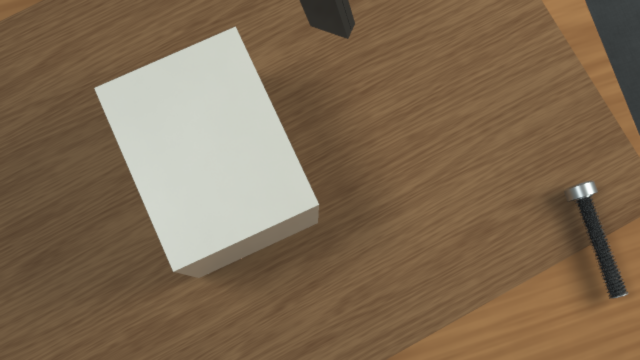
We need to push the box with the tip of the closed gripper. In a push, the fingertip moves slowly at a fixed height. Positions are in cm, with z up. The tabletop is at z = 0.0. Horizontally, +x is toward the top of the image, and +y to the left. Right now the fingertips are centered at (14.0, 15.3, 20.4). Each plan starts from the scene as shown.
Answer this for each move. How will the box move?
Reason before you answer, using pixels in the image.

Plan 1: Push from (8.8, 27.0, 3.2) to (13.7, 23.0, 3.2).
Center of mass: (215, 161)
Path: (121, 222) to (193, 140)
Looking along the push, its line passes 2.1 cm left of the center of mass.
Pushing on the left turns it clockwise.
Answer: It slides, and turns clockwise by about 25° (seen from above).

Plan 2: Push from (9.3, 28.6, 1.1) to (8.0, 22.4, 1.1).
Center of mass: (215, 161)
Path: (103, 218) to (207, 240)
Looking along the push, its line passes 4.3 cm right of the center of mass.
Pushing on the right turns it counterclockwise.
Answer: It slides, and turns counterclockwise by about 20° (seen from above).

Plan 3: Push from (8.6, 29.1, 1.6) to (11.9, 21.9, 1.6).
Center of mass: (215, 161)
Path: (92, 229) to (214, 174)
Looking along the push, its line passes 0.1 cm right of the center of mass.
That leaves almost no lever to turn it.
Answer: It slides along with almost no turn.

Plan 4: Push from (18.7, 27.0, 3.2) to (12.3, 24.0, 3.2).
Center of mass: (215, 161)
Path: (129, 57) to (175, 162)
Looking along the push, its line passes 2.2 cm right of the center of mass.
Pushing on the right turns it counterclockwise.
Answer: It slides, and turns counterclockwise by about 20° (seen from above).
